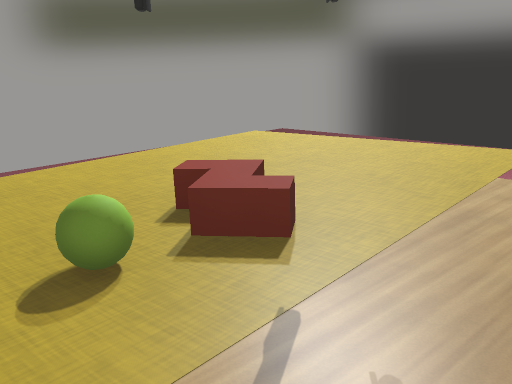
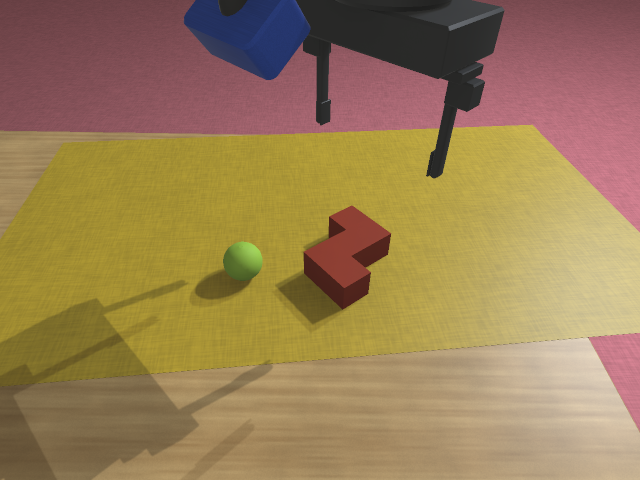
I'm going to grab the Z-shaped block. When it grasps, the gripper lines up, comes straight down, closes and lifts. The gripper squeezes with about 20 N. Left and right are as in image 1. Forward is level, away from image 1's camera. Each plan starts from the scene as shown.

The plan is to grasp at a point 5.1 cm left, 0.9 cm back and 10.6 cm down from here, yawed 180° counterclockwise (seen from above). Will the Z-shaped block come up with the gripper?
No

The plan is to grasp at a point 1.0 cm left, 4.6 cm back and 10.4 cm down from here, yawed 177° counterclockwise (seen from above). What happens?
It's held firmly, and lifts cleanly.

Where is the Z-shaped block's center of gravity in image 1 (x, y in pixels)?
[231, 193]

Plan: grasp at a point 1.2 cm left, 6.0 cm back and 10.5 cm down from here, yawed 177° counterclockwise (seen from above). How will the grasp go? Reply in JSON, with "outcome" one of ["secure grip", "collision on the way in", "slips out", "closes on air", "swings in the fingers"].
{"outcome": "closes on air"}

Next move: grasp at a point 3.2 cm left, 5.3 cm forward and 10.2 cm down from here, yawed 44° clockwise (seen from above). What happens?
A finger hits the Z-shaped block on the way in.

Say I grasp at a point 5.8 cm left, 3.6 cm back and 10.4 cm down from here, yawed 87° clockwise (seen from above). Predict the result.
A finger hits the ball on the way in.

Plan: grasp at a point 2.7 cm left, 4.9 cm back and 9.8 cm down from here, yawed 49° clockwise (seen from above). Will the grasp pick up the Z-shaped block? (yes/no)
no

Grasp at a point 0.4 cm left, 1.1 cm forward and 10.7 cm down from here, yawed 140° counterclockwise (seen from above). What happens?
It slips out as the fingers close.

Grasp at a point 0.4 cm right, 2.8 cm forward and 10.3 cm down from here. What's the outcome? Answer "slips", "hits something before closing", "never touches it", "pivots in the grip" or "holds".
slips

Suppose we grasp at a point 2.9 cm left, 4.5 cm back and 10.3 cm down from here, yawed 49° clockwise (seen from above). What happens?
It slips out as the fingers close.

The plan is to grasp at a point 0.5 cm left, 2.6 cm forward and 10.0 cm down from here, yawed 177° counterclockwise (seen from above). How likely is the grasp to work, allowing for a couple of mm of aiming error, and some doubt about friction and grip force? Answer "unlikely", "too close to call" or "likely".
too close to call
